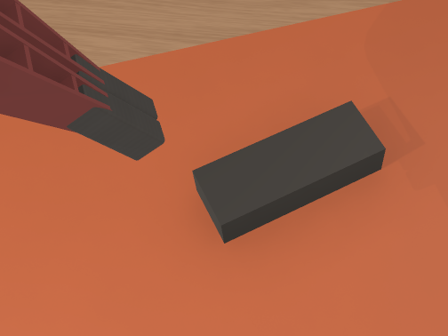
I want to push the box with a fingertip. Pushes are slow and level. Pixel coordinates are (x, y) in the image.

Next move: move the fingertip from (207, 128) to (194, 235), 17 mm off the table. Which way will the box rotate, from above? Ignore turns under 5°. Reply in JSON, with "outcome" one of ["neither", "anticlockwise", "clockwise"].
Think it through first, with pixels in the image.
In the image, it goes mostly down.
The center of mass is at (289, 169). Projected to the push's height, it's at (289, 163).
The push's line passes left of the center of mass.
Pushing down, left of the center of mass, turns it counterclockwise.
Answer: {"outcome": "anticlockwise"}
